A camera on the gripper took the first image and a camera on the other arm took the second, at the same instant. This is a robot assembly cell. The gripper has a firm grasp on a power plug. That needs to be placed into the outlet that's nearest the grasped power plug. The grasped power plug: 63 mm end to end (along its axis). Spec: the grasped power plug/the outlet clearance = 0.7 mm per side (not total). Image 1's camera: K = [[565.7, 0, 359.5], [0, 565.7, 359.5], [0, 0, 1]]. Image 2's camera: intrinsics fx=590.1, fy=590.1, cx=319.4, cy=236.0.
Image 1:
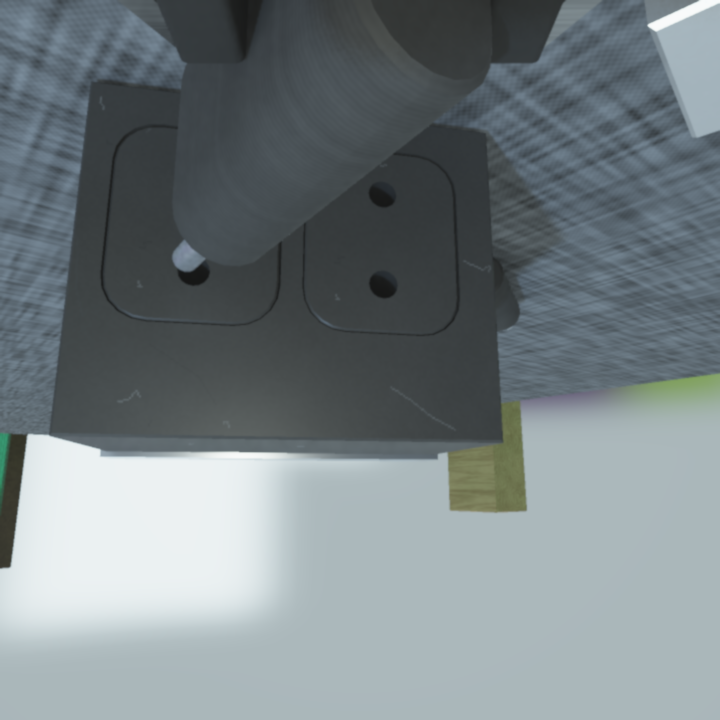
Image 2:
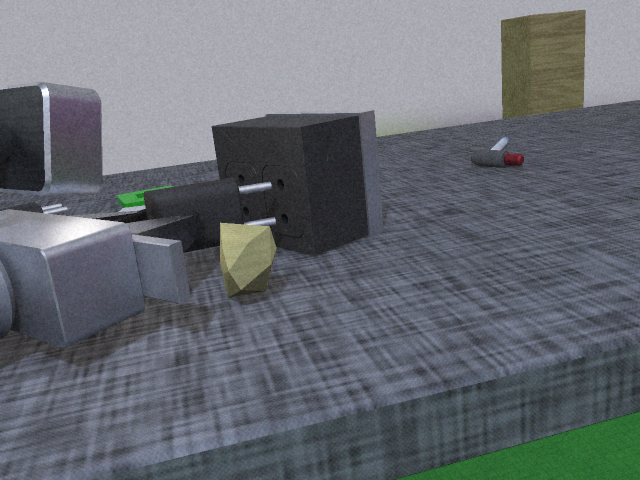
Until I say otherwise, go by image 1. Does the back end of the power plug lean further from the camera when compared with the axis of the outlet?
No

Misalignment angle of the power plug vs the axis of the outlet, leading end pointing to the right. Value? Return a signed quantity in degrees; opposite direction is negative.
-21

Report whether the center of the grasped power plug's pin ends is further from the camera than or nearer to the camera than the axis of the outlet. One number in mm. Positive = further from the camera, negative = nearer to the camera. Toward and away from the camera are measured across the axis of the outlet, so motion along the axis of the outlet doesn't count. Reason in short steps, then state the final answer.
Image 1: leading end at [188, 207], outlet at [196, 222]
Image 2: leading end at [273, 203], outlet at [282, 201]
Let g be the gap along the axis, d the offset away from image 1's camera, and s the offset to the right in image 1
s ≈ -1.0 mm
In image 1 it looks 2.5 mm out along the axis: 0.44 g + 0.9 d + 0.01 s = 2.5
In image 2 it looks 4.8 mm out along the axis: 0.8 g + 0.04 d + 0.6 s = 4.8
Solving: g = 6.8 mm, d = -0.5 mm
Final answer: -0.5
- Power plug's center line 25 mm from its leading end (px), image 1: [244, 135]
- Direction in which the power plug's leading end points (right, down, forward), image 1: [-0.55, 0.17, 0.81]
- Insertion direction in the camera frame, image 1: [-0.20, 0.21, 0.96]
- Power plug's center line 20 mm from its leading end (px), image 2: [236, 210]
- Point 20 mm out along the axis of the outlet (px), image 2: [252, 210]
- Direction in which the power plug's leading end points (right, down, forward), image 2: [0.93, -0.19, 0.32]
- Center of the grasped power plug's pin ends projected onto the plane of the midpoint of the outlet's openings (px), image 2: [283, 200]
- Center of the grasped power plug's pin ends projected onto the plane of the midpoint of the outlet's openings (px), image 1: [191, 225]

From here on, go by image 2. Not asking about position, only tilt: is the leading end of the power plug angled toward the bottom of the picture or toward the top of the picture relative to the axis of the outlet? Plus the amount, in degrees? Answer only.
Down, 6 deg

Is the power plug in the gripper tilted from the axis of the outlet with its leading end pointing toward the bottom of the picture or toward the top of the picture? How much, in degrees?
Down, 6 deg

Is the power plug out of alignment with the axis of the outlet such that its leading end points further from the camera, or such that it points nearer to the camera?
Nearer

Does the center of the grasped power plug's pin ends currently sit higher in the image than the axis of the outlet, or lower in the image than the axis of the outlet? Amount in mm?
Higher, 0.5 mm
